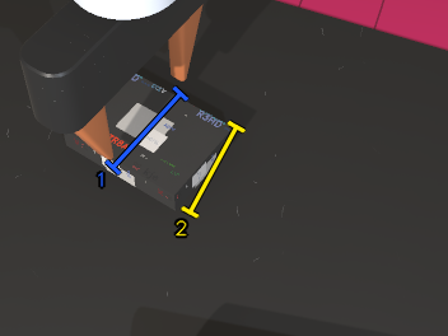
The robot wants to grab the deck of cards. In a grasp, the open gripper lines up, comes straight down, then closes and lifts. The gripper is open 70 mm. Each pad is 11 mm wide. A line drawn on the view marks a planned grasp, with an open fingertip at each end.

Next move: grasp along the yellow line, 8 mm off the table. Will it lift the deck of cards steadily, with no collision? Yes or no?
No
